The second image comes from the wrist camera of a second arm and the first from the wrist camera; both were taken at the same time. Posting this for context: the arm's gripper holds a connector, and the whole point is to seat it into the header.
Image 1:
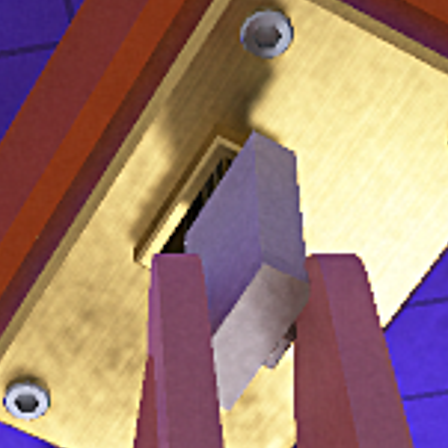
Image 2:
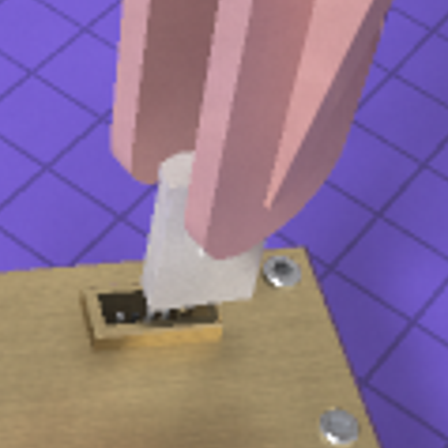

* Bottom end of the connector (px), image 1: (239, 192)
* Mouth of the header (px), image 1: (209, 219)
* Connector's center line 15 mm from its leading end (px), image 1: (243, 282)
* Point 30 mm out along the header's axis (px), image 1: (218, 406)
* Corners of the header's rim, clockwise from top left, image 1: (223, 155), (266, 177), (196, 279), (153, 259)
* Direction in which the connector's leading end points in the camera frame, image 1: [0.01, -0.52, 0.85]
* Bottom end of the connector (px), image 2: (195, 291)
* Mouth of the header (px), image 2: (153, 305)
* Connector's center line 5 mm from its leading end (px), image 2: (201, 265)
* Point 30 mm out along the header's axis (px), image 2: (194, 139)
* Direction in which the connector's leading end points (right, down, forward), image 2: [-0.09, 0.76, 0.64]
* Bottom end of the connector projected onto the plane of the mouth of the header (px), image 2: (192, 303)
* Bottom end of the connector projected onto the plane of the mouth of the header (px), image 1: (238, 180)
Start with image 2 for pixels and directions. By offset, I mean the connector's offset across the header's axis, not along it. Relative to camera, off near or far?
Far
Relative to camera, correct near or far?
Near
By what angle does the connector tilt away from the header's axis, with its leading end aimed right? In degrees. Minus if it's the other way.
+2
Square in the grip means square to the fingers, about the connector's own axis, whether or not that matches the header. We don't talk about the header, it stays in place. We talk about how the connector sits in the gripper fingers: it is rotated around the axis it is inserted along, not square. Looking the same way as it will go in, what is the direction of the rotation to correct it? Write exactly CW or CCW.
CCW
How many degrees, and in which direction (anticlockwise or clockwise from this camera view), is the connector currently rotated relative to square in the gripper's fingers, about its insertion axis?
26°, clockwise
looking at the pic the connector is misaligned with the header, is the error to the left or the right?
to the right
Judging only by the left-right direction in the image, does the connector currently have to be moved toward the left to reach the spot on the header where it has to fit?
Yes
